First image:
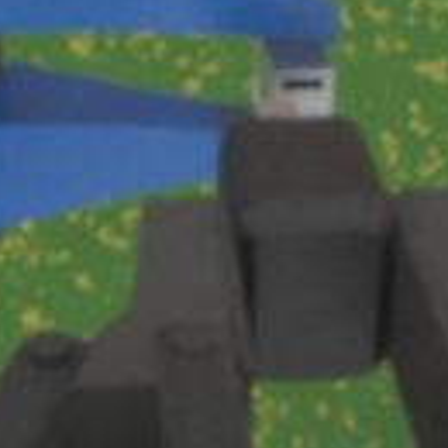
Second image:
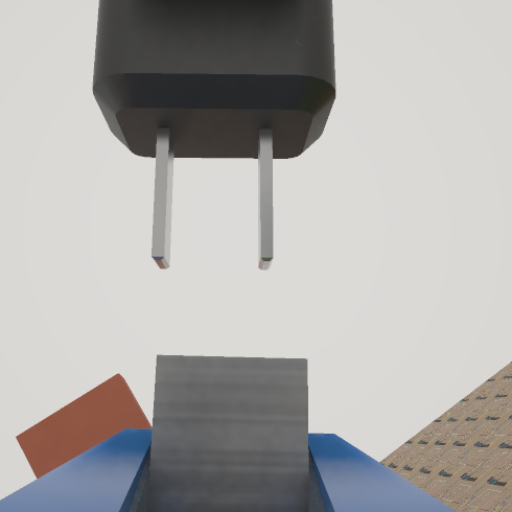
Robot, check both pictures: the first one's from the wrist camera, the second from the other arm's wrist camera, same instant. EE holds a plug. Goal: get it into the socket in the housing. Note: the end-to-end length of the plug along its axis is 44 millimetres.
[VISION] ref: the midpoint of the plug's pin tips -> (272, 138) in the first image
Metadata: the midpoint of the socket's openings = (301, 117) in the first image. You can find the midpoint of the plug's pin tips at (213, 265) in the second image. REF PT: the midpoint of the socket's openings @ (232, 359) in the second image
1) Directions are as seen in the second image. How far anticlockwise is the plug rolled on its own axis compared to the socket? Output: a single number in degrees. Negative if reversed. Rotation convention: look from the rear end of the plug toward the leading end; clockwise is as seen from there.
0
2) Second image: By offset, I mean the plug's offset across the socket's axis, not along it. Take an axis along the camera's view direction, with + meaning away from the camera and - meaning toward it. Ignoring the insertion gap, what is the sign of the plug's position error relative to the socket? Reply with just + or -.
-
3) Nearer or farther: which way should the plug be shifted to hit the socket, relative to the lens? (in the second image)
Farther
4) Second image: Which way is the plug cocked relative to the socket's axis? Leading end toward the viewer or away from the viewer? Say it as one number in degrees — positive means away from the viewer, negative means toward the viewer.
1
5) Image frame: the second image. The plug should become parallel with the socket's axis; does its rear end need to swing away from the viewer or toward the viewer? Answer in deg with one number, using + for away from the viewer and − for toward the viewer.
1
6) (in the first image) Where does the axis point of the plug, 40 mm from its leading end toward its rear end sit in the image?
(311, 289)
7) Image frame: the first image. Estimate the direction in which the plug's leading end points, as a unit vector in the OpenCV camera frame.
[-0.03, -0.47, 0.88]
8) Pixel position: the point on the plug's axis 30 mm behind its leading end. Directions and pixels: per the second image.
(217, 46)
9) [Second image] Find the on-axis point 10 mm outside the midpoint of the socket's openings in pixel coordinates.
(234, 281)
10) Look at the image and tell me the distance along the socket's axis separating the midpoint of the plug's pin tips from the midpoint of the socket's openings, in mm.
10.7 mm
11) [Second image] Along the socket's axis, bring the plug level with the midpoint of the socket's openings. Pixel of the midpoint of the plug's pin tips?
(209, 355)
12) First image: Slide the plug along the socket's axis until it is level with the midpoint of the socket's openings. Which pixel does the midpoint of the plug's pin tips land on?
(263, 106)
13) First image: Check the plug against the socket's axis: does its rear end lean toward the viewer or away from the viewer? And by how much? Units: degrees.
Toward, 1°
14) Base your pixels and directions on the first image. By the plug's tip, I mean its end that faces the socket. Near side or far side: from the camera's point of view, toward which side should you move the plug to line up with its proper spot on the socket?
Far side
